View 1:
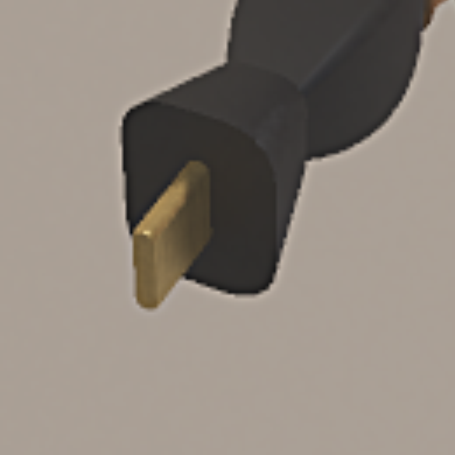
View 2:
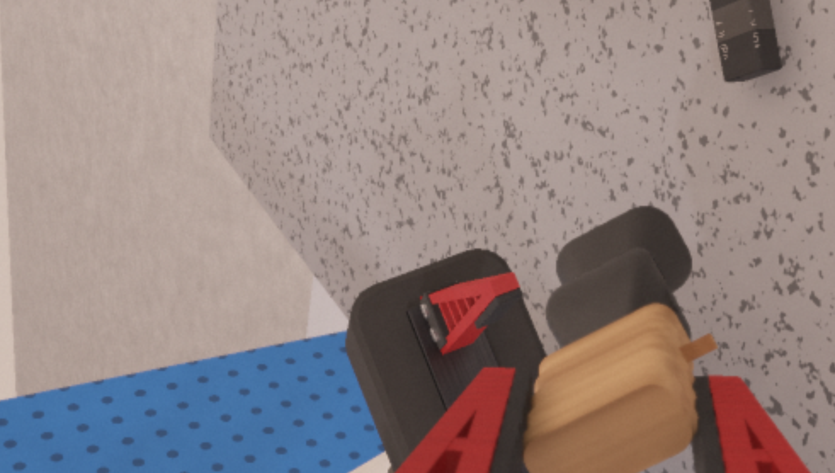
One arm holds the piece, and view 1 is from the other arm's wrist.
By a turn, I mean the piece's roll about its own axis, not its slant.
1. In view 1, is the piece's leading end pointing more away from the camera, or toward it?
toward
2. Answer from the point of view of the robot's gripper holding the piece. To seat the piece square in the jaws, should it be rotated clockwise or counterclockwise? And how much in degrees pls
clockwise, 30 deg
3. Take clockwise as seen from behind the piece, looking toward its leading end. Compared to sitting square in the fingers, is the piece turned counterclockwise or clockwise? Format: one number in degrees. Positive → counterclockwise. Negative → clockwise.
+30
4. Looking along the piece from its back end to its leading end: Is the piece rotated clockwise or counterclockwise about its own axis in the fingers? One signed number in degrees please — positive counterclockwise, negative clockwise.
+30
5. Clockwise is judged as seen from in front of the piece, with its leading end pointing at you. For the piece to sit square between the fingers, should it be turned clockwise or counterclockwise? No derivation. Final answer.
counterclockwise
